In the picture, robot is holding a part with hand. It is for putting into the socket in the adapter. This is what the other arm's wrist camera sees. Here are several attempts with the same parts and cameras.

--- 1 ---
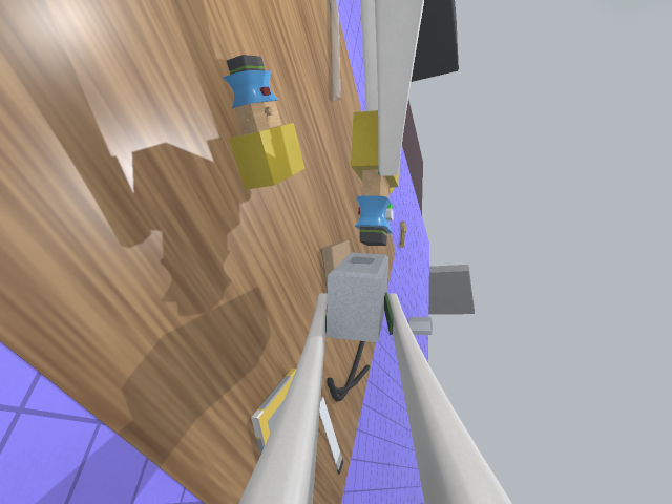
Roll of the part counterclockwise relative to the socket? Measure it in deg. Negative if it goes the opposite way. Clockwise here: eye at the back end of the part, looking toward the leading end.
-6
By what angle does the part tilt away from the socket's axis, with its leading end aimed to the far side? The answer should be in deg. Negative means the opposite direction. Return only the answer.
-14
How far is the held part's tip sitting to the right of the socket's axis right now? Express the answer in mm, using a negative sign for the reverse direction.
5
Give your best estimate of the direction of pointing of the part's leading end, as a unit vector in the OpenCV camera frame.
[-0.05, 1.00, -0.07]

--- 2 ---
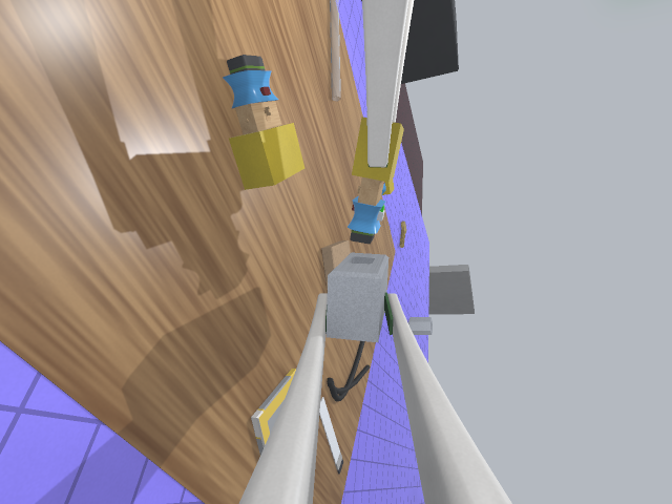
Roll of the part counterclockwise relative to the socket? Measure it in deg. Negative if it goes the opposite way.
0
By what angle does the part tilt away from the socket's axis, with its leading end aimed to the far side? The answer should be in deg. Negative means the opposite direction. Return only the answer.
7
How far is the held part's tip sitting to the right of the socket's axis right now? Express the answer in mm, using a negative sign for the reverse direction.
0
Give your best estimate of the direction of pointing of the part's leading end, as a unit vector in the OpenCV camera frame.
[-0.17, 0.94, 0.30]

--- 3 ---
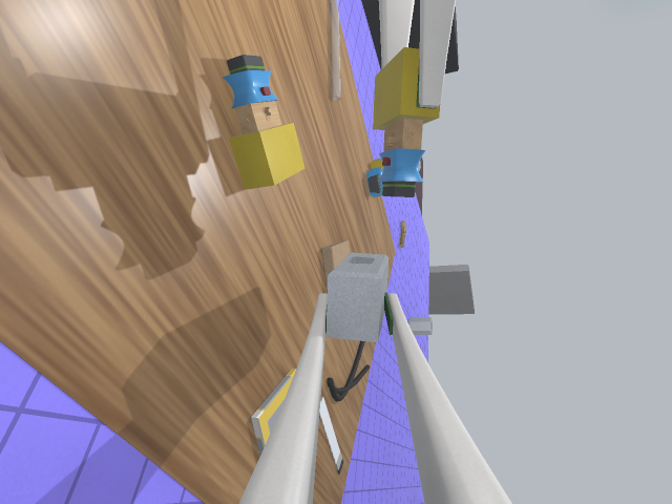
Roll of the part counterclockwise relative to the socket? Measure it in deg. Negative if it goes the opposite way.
23
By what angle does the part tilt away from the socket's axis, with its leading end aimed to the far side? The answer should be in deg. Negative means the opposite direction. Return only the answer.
0
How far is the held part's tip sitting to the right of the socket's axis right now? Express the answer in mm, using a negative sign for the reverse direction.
14
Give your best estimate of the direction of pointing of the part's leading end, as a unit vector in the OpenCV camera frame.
[-0.03, 0.98, 0.17]

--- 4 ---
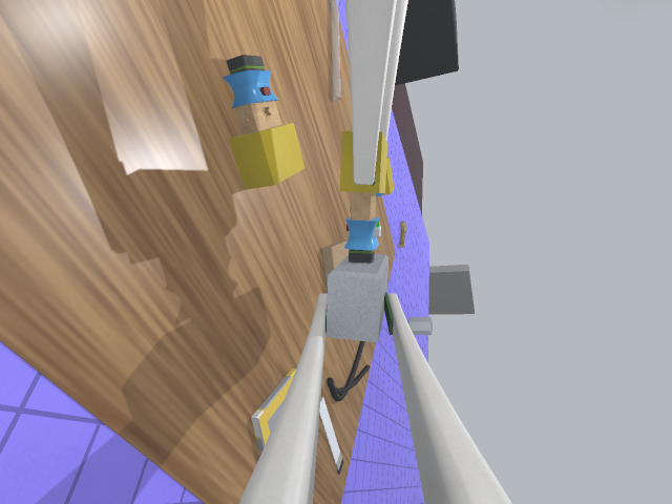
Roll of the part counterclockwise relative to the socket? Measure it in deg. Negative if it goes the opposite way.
0
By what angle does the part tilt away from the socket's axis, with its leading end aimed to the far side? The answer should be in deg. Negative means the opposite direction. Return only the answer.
0
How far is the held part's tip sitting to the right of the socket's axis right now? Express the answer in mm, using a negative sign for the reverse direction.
0
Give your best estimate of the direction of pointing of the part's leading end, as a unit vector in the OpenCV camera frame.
[-0.03, 0.98, 0.17]

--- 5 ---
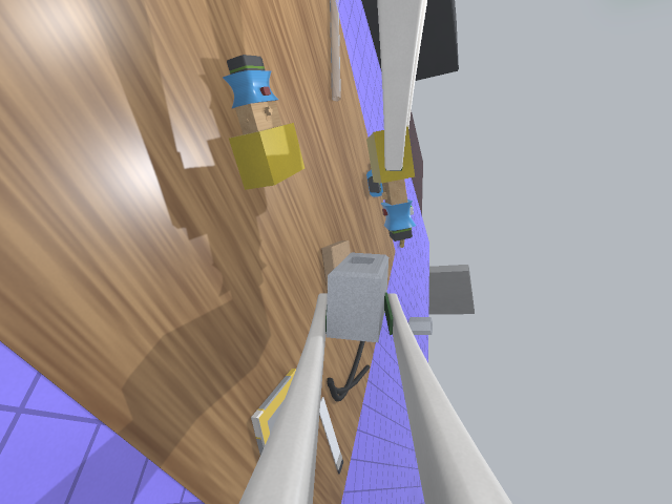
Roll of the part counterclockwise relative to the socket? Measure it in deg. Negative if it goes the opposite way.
12
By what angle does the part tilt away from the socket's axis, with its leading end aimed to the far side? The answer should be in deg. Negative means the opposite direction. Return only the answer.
4
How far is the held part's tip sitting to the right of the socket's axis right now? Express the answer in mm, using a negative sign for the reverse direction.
18
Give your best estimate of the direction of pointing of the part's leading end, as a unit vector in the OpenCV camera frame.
[0.18, 0.96, 0.22]

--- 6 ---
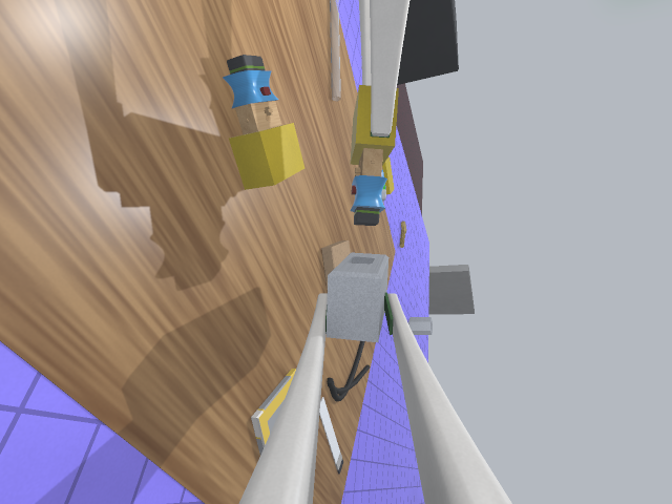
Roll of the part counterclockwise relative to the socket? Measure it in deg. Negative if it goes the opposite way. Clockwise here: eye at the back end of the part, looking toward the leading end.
12
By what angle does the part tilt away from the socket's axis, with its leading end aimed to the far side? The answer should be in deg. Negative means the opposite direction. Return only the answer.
-9
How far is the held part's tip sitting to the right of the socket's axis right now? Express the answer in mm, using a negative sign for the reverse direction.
1
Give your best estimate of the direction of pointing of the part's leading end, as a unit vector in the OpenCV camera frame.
[-0.06, 1.00, 0.01]

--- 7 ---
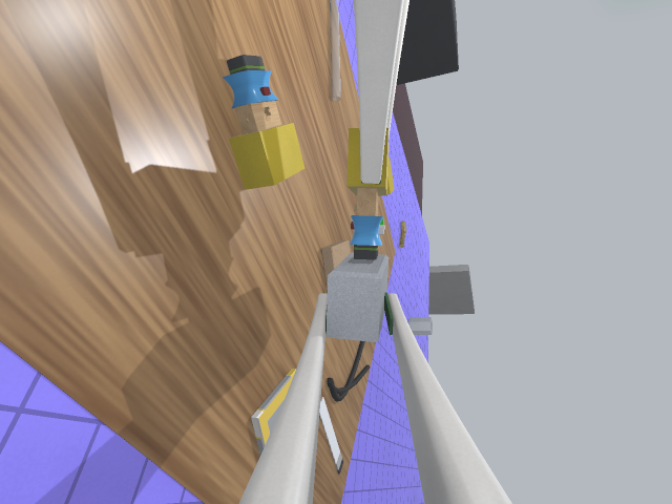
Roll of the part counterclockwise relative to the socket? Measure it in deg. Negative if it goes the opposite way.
2
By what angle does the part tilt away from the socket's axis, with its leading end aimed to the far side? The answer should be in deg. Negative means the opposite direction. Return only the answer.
-6
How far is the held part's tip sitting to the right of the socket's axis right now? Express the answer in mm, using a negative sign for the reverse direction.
2
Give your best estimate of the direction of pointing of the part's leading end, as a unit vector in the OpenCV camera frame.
[-0.04, 1.00, 0.07]

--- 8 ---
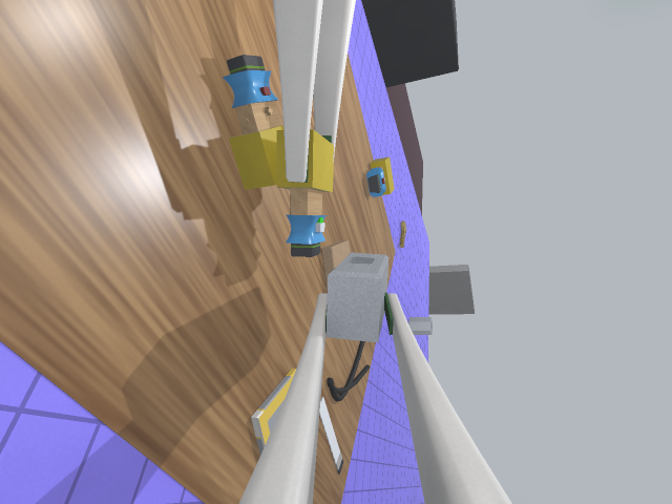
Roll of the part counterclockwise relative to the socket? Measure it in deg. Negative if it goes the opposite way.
-2
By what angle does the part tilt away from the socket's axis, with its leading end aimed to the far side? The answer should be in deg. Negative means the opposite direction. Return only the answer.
-3
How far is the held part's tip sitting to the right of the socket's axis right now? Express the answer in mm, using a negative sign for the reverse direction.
-25
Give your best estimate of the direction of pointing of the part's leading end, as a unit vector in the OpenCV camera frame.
[-0.03, 0.99, 0.12]
